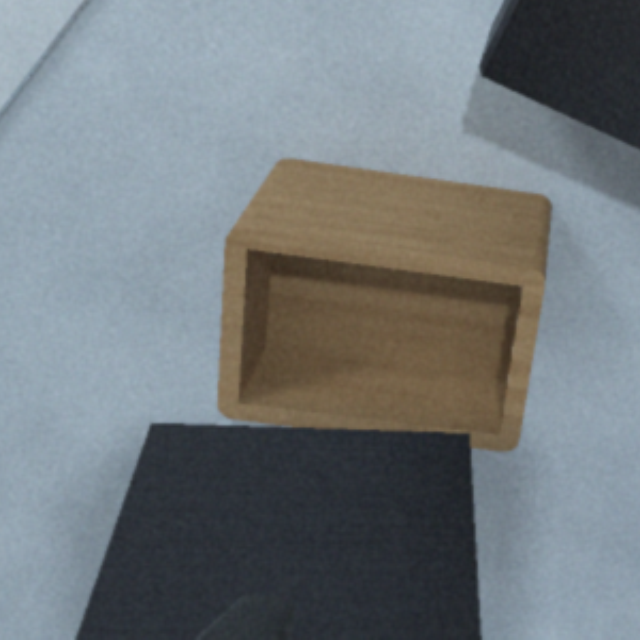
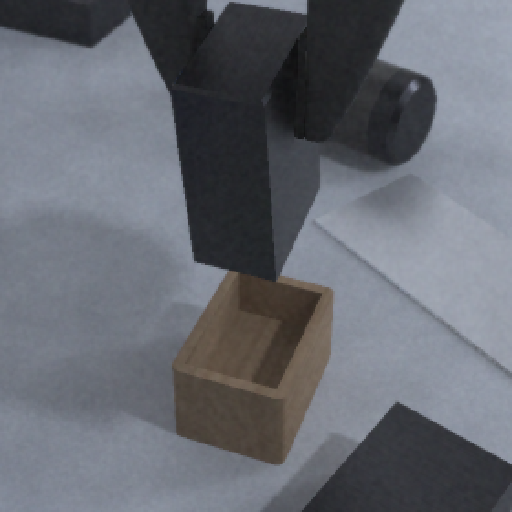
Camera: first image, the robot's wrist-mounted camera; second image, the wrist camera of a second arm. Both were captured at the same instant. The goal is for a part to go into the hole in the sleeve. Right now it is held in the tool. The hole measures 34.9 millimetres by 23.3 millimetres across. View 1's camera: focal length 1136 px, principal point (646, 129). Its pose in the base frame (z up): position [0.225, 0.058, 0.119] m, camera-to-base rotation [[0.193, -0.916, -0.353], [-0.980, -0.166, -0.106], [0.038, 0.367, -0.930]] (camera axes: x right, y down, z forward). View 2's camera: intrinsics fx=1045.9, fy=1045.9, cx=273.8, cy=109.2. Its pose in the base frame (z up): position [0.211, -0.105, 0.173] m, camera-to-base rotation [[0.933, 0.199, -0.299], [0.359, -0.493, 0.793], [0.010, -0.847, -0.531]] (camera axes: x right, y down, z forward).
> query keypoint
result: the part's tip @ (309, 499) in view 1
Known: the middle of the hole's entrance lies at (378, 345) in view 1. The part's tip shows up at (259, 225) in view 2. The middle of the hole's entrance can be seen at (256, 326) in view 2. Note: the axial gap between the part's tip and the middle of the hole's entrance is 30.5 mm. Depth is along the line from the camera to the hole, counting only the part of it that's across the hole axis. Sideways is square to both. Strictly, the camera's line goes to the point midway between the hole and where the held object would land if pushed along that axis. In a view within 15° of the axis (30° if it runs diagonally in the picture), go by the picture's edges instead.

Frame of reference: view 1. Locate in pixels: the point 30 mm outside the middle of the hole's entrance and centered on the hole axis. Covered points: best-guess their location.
(327, 498)
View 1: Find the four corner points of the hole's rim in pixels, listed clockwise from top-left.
(246, 248), (523, 286), (500, 434), (238, 403)
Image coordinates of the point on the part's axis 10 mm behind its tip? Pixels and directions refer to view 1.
(300, 569)
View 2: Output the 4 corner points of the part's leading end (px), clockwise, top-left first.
(245, 176), (316, 191), (274, 281), (198, 262)
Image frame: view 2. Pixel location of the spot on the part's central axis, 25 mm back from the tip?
(253, 145)
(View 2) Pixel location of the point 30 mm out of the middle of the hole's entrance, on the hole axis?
(256, 231)
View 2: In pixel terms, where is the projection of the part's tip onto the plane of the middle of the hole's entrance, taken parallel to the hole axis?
(259, 322)
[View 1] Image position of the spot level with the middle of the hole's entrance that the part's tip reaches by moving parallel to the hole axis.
(365, 343)
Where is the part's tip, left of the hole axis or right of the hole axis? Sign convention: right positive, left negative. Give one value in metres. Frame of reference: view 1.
-0.002
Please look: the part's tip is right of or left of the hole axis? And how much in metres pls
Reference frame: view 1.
0.002 m left
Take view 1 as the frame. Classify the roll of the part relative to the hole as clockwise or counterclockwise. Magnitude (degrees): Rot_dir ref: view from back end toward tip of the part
0.0°
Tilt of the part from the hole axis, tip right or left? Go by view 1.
left
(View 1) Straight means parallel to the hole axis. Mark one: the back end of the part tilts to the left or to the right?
right
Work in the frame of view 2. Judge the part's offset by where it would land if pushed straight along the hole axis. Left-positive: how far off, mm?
-1 mm
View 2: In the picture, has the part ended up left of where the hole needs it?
No
